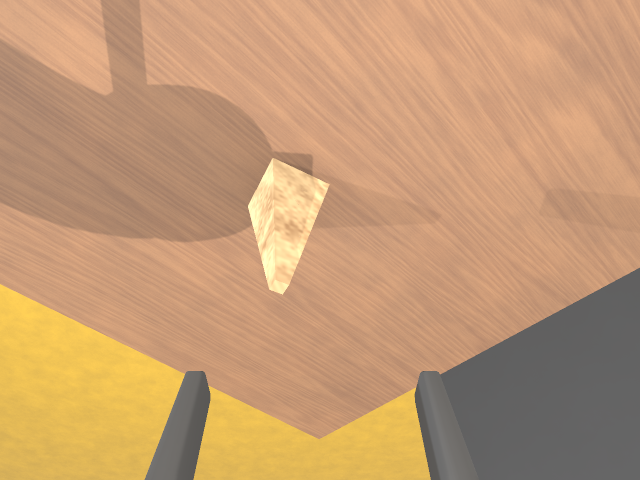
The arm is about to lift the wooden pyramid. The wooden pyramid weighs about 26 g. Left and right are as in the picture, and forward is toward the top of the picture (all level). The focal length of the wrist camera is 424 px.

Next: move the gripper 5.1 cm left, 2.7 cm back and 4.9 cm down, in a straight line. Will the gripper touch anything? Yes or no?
No
